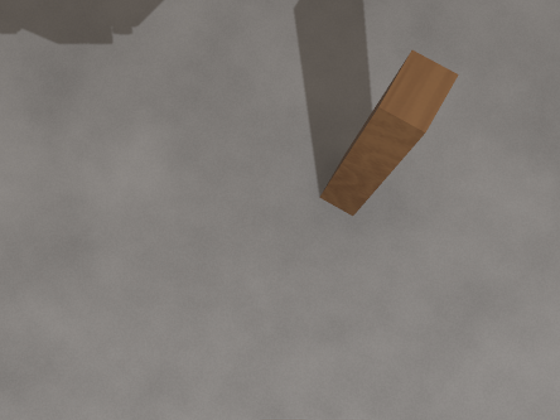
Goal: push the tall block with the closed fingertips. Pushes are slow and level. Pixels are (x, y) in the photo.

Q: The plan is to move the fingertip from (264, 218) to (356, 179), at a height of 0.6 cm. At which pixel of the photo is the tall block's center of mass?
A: (378, 145)

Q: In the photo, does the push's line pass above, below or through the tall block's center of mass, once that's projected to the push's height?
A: Through it

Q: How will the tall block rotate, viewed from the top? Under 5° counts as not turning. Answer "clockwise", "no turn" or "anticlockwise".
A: no turn
